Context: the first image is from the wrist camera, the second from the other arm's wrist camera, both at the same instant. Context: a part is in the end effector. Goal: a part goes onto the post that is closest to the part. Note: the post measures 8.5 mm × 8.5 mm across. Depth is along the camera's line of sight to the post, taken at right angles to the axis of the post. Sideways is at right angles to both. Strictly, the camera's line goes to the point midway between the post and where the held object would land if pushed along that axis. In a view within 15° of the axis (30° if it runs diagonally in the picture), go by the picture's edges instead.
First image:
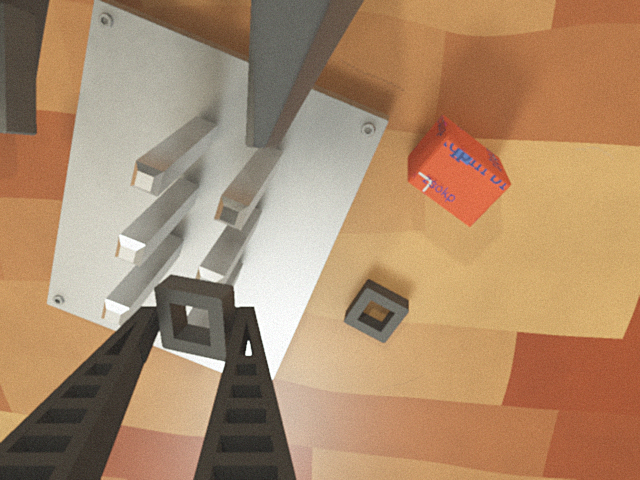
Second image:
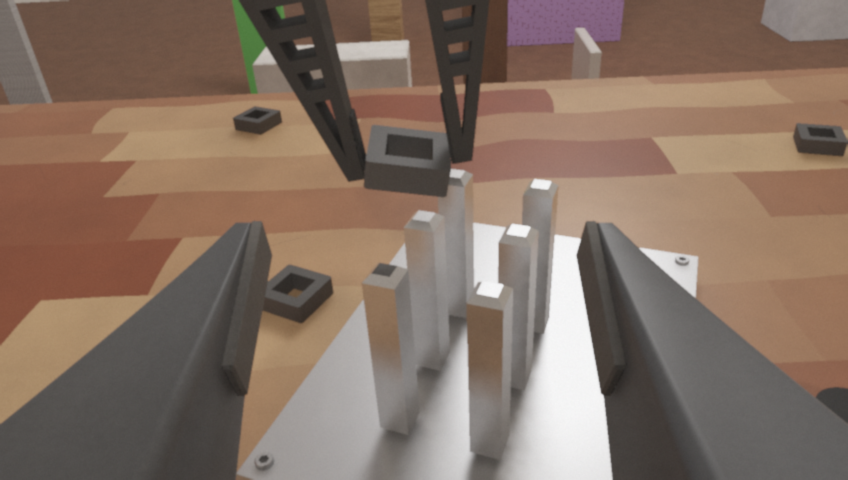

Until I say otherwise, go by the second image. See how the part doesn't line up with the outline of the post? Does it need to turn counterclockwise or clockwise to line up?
clockwise

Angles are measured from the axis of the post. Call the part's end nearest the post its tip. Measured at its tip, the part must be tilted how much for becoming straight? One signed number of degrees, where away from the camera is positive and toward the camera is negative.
-3°

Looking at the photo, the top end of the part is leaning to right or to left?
right

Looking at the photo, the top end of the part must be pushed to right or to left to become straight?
left

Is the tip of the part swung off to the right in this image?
No.

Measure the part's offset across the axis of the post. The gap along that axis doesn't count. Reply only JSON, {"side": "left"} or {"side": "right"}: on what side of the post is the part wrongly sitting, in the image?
{"side": "left"}

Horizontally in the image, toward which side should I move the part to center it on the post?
The right.
